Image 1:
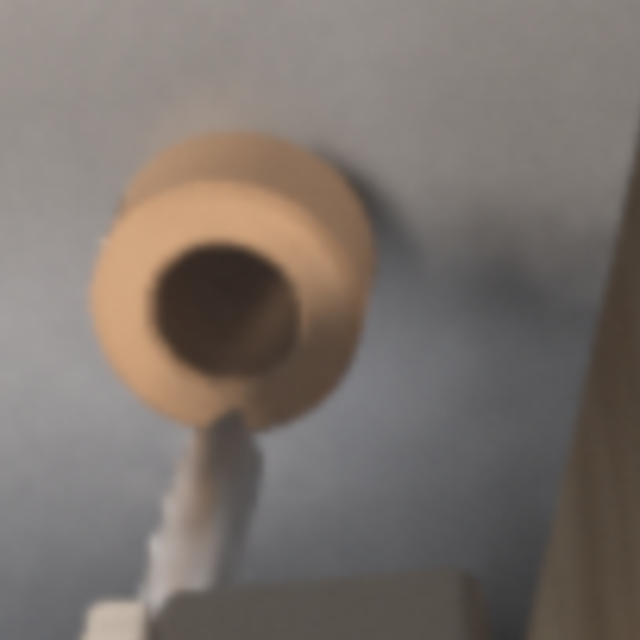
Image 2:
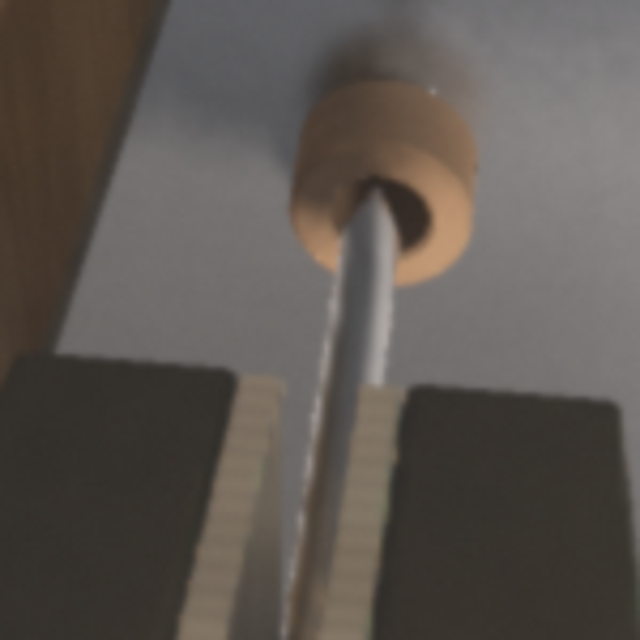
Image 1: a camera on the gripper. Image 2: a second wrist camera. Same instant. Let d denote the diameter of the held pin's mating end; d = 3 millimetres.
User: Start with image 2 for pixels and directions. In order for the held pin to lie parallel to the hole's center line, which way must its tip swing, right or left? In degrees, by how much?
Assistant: 0.0°
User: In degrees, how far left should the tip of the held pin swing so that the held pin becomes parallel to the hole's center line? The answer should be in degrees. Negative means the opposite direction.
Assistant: 0.0
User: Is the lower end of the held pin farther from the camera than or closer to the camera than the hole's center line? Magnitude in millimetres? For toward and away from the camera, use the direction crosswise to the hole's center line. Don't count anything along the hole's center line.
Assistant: 3.1 mm closer
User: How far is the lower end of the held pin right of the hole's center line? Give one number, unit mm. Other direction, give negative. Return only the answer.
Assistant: -0.4
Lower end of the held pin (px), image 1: (236, 412)
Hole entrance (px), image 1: (225, 315)
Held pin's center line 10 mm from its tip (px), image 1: (202, 530)
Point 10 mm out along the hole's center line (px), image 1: (191, 427)
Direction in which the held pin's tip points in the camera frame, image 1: [-0.03, -0.51, 0.86]
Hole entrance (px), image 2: (380, 219)
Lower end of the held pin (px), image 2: (377, 190)
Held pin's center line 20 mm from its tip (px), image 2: (342, 450)
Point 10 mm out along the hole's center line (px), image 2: (364, 340)
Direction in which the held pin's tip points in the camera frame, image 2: [-0.04, -0.71, 0.70]
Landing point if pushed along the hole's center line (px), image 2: (379, 172)
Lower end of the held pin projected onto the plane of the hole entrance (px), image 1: (241, 395)
